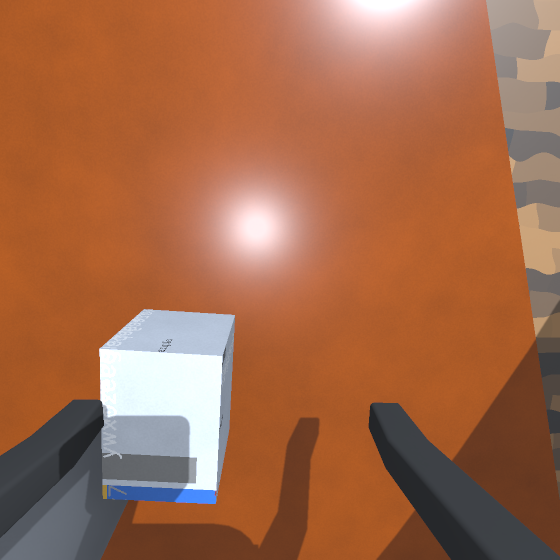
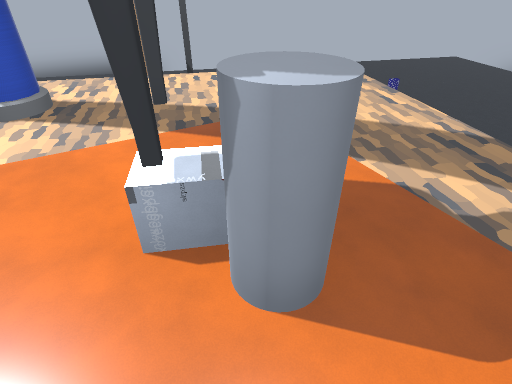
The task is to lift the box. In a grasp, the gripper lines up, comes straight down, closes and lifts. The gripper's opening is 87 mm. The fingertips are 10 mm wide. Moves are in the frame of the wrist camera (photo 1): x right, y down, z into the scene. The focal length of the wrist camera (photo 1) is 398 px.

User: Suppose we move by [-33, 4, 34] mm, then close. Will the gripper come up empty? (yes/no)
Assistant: no

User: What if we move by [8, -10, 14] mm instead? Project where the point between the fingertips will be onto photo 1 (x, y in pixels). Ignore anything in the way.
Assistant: [264, 373]
